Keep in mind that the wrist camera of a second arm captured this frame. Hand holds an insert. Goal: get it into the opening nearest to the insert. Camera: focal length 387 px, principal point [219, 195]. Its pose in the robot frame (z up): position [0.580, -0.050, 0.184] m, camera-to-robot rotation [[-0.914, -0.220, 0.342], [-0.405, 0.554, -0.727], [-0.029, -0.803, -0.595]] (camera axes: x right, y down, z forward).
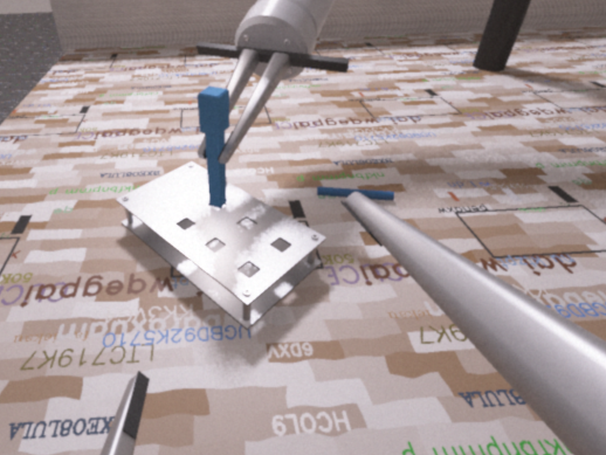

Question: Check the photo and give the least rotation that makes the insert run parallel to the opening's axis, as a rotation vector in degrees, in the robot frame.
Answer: [0, 0, 0]
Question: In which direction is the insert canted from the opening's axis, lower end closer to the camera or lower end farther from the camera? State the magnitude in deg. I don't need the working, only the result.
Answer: 0°
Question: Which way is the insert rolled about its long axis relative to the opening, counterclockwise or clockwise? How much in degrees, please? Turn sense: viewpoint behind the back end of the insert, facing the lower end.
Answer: Hard to tell from this view: somewhere between 16° counterclockwise and 48° counterclockwise. A closer look or another angle would help.
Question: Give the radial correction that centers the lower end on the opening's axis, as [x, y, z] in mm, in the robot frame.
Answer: [0.4, 1.0, 0.0]
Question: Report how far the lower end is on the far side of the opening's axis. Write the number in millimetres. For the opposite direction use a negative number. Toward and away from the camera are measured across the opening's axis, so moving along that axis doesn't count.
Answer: 1
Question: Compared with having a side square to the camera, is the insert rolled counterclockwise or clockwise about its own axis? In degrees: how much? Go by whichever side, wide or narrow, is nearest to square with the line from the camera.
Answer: Hard to tell from this view: somewhere between 55° clockwise and 22° clockwise. I'd look again from closer, or from another side.
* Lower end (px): [218, 203]
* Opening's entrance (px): [217, 204]
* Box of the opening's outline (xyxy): [206, 198, 227, 211]
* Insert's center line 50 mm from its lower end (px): [215, 146]
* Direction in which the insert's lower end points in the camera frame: [0.03, 0.80, 0.60]
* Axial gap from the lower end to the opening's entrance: 0 mm
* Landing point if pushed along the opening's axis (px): [218, 203]
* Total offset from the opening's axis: 1 mm
